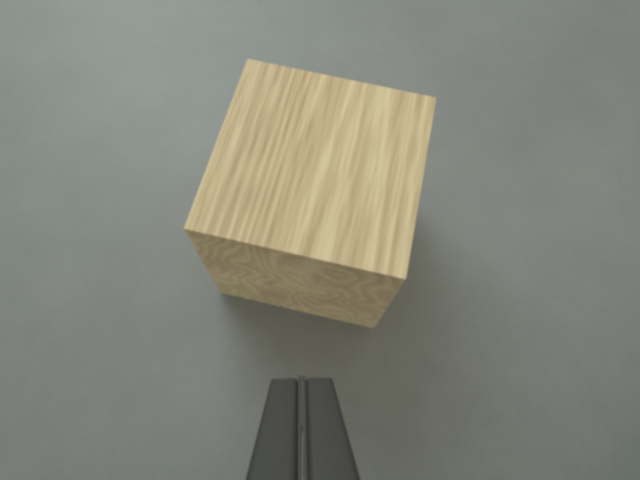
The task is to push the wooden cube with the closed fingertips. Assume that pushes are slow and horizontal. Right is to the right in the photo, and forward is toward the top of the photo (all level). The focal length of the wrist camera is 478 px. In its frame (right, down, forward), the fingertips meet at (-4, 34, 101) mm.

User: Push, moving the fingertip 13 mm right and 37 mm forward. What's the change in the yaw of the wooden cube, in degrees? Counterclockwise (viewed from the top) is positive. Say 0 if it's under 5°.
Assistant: 14
